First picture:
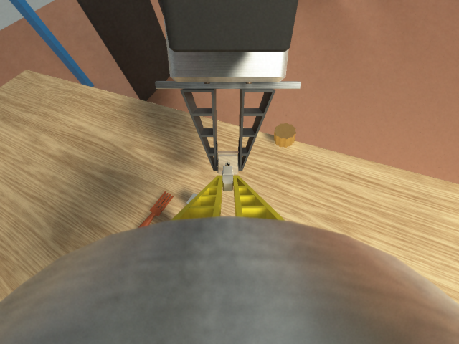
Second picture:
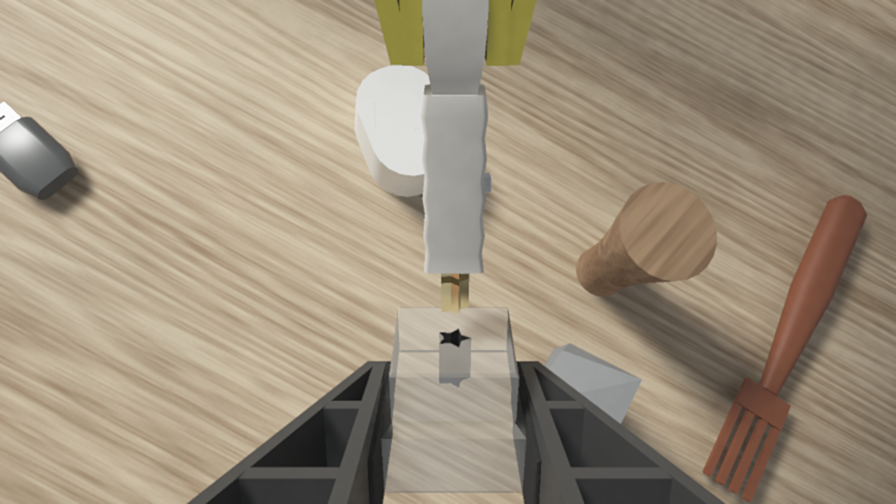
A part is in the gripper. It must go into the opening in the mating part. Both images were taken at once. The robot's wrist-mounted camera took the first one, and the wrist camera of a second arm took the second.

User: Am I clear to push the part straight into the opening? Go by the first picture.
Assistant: Yes. It's lined up and straight, so guide it straight in.
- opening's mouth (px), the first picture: [227, 165]
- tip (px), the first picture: [227, 167]
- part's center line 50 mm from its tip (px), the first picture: [227, 184]
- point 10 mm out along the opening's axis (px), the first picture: [227, 168]
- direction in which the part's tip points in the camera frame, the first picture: [0.00, -0.26, 0.97]
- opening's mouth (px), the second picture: [453, 337]
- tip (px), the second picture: [453, 307]
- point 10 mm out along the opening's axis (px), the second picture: [453, 282]
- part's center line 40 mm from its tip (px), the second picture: [454, 34]
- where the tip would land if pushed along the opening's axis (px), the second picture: [453, 337]
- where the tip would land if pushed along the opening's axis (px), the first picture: [227, 165]

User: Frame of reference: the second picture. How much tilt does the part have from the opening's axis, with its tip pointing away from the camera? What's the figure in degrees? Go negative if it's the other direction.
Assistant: 0
